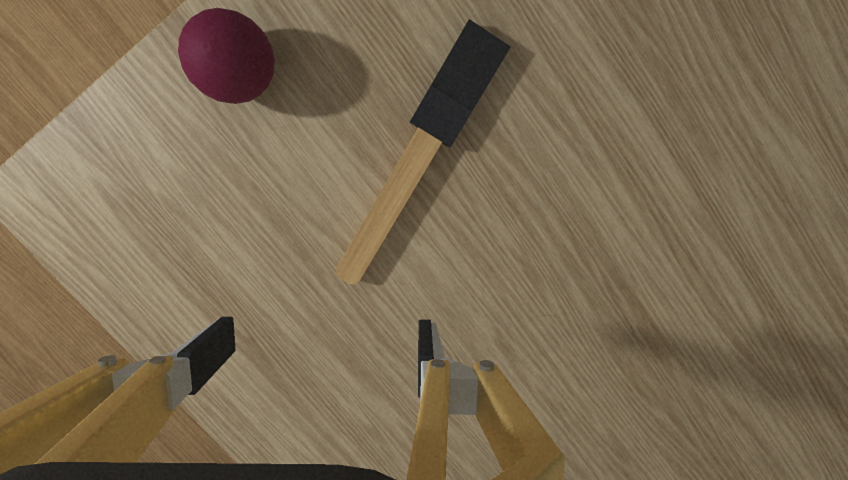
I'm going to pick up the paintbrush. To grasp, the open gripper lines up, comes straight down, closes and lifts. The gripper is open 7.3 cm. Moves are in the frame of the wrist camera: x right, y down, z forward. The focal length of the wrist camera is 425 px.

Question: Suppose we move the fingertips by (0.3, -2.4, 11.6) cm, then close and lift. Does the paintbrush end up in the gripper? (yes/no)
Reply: no
